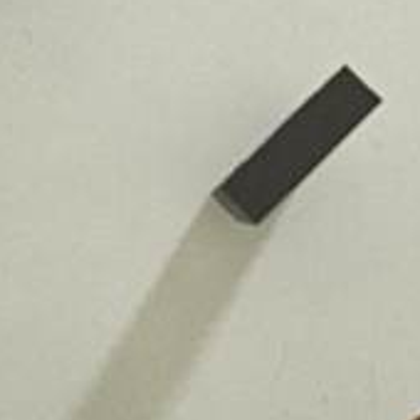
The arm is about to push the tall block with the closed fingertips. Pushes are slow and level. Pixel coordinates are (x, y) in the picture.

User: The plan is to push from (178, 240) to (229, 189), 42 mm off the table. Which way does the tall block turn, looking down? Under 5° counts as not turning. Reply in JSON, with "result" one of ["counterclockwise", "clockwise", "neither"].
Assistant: {"result": "neither"}
